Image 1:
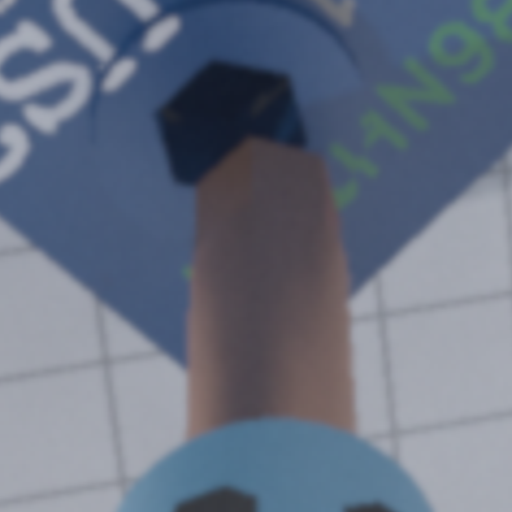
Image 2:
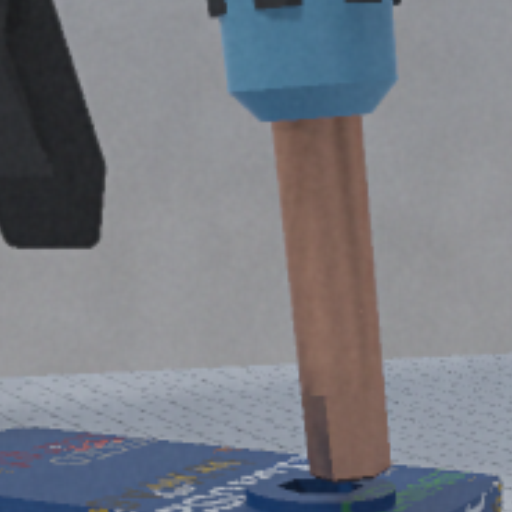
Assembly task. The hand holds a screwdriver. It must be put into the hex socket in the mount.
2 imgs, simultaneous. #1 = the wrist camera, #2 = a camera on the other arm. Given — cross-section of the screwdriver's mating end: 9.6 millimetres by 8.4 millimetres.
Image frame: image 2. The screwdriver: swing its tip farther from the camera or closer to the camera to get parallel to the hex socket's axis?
closer
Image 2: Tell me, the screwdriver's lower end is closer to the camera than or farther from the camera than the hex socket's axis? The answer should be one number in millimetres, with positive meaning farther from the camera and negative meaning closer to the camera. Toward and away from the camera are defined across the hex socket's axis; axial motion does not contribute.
-3.0
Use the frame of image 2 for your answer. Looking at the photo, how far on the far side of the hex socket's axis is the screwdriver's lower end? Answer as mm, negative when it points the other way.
-3.0
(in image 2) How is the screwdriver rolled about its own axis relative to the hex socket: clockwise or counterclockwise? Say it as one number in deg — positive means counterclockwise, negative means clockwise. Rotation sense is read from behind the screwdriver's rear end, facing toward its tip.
0
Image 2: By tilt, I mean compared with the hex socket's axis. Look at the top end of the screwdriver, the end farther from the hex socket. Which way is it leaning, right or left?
Left
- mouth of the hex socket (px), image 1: (231, 128)
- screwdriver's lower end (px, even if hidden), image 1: (268, 198)
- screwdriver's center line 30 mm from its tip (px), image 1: (272, 454)
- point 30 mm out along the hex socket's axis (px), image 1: (285, 374)
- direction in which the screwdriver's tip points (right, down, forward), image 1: [-0.08, -0.29, 0.95]
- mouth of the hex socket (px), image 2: (320, 486)
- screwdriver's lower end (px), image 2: (351, 474)
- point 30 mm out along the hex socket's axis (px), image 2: (319, 215)
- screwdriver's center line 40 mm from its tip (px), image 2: (314, 96)
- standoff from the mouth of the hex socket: 2.1 mm
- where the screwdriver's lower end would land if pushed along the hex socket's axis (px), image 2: (351, 491)
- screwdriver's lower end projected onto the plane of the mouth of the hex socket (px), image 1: (265, 183)
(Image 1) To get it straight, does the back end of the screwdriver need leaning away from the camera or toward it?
Away from the camera
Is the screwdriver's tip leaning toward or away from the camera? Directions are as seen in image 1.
It's leaning away from the camera.
